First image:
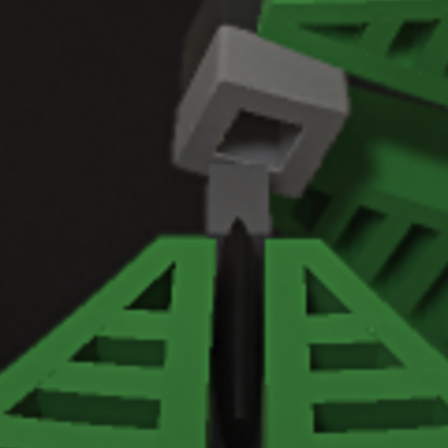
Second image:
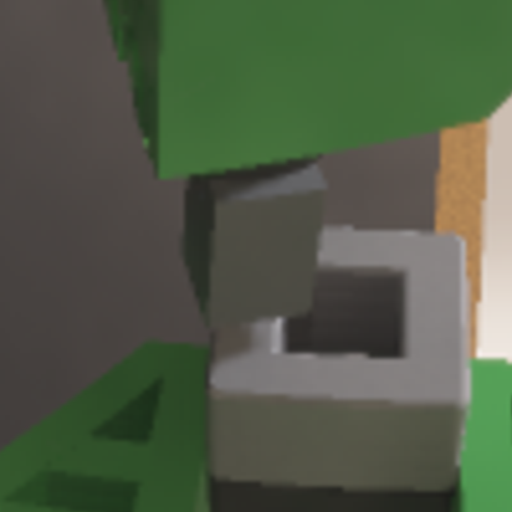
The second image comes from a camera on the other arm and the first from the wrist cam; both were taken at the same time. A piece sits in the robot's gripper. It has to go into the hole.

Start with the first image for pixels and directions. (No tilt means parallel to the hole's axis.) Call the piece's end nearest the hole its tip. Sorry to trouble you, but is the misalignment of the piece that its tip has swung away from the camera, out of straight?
Yes
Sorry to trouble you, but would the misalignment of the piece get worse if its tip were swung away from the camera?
Yes
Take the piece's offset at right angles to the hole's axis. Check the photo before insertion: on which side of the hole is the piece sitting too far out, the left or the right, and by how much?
The left, 2.2 mm
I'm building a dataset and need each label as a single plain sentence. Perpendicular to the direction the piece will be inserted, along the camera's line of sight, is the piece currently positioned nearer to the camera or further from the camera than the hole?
It is positioned further from the camera.
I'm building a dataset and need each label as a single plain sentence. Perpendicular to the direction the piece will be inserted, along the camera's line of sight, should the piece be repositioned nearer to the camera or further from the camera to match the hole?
It should be repositioned nearer to the camera.
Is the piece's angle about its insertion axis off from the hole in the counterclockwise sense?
Yes.
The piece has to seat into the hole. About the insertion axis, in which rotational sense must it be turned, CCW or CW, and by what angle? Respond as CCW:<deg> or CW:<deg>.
CW:20
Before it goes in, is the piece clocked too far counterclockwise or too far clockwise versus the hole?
counterclockwise
